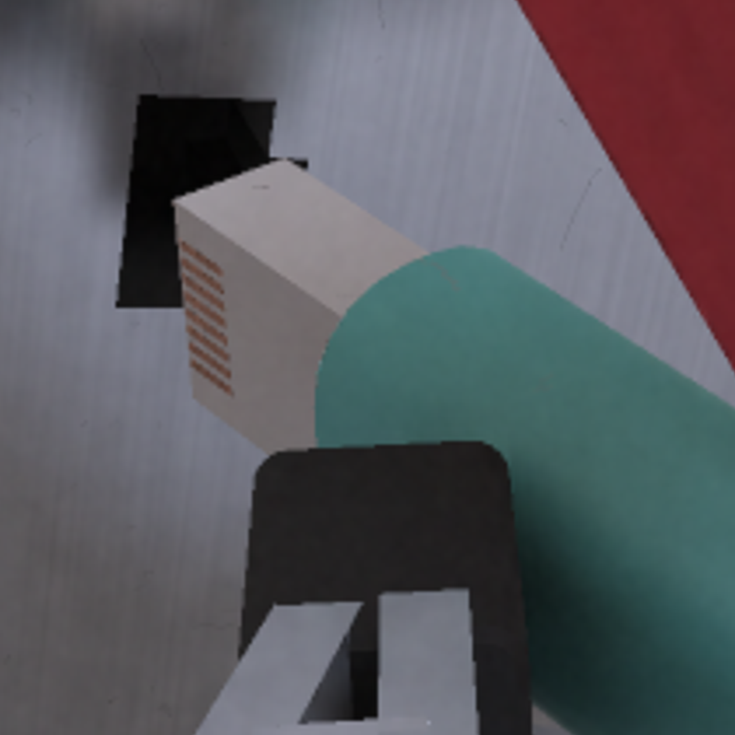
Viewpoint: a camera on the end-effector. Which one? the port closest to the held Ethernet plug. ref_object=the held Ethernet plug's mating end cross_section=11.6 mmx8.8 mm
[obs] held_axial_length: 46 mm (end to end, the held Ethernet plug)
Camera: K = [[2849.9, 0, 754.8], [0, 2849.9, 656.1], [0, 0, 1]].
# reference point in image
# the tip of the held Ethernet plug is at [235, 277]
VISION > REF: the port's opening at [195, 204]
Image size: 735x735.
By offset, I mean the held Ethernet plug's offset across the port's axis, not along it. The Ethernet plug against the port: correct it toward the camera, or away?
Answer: away
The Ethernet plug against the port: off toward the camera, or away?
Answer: toward the camera
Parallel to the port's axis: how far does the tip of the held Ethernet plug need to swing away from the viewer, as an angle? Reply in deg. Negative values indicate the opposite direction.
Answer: 10
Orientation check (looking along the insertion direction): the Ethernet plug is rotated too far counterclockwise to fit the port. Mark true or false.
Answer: True
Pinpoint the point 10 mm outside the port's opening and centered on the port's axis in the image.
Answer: [243, 292]
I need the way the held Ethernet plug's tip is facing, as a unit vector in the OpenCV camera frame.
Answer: [-0.68, -0.48, 0.55]
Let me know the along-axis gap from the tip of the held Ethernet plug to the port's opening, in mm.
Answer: 9.7 mm
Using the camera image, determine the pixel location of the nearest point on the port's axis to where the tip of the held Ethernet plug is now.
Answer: [241, 289]
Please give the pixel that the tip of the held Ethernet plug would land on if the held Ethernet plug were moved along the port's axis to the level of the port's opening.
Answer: [188, 193]
